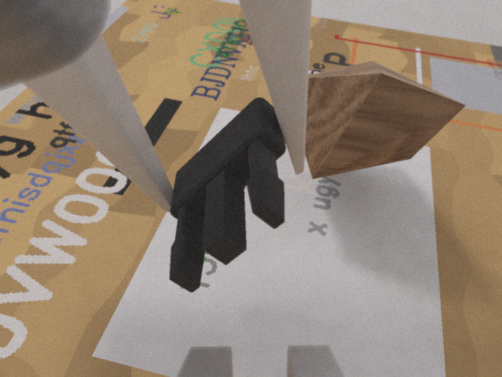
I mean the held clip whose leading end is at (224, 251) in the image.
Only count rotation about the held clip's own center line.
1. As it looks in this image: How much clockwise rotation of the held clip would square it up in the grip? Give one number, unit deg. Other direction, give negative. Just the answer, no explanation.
+27
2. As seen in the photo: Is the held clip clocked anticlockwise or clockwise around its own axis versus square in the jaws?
Anticlockwise
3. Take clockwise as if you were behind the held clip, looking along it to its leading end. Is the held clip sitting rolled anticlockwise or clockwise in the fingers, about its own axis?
Clockwise
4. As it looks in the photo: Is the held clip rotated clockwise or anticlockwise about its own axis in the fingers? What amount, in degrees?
Anticlockwise, 27°
